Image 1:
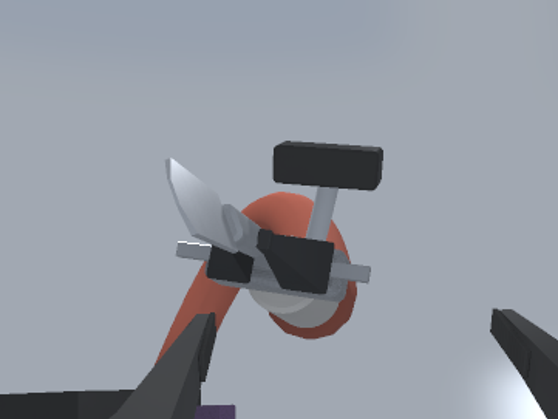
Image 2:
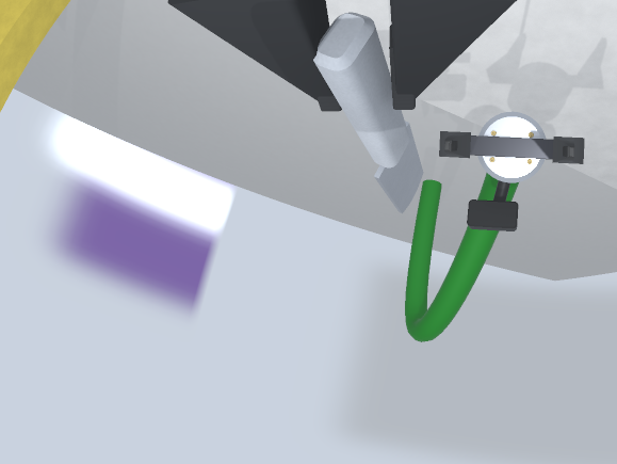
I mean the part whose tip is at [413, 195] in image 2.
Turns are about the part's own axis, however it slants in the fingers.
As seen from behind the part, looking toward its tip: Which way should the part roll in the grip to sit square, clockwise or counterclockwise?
Counterclockwise
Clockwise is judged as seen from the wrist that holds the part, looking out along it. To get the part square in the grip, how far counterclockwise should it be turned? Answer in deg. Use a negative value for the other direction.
28
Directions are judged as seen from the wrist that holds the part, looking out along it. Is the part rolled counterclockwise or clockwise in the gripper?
Clockwise
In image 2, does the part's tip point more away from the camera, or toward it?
Away
